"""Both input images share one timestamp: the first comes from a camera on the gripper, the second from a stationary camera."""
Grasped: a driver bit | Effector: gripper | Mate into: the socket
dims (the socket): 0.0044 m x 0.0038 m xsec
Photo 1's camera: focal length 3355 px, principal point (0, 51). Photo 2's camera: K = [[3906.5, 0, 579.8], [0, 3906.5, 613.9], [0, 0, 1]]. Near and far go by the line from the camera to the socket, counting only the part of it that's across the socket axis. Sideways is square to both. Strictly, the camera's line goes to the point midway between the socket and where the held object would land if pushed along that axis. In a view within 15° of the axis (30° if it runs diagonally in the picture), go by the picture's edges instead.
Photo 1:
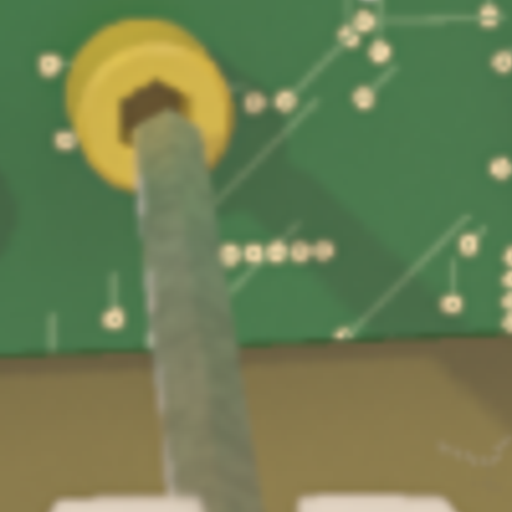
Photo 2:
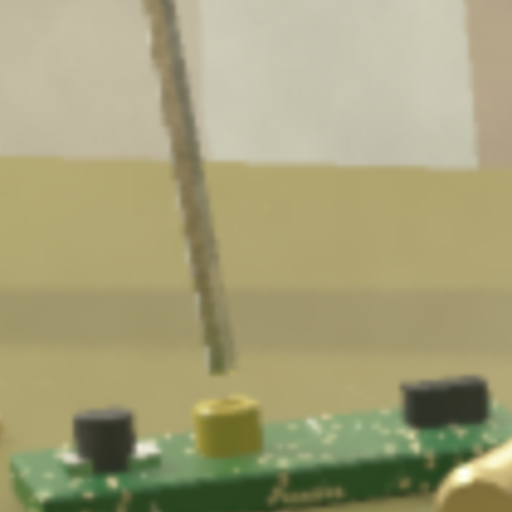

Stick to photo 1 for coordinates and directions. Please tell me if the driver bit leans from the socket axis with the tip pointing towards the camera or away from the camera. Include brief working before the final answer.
Tip at (167, 144)
30 mm back along its center line: (201, 401)
If it were straight, that would be at (271, 338)
The difference has a component of 24.8 px away from the camera
At about 22.52 px/mm, that's 24.8 / 22.52 = 1.1 mm
Its rear end leans asin(1.1 / 30) = 2° that way, so its tip points towards the camera
Answer: Towards
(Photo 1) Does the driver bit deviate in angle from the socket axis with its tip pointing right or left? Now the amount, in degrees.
Right, 7°
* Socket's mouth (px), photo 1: (156, 121)
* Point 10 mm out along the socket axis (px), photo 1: (185, 175)
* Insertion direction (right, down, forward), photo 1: [-0.09, -0.24, 0.97]
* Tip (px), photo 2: (223, 371)
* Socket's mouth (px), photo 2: (226, 404)
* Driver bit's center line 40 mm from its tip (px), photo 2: (165, 42)
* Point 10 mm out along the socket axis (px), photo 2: (218, 321)
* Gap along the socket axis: 4.0 mm
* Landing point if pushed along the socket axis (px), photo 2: (226, 404)
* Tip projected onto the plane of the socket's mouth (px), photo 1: (156, 123)
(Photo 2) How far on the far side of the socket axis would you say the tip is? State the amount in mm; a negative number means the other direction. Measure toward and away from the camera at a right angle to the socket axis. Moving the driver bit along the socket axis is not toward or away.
-0.1
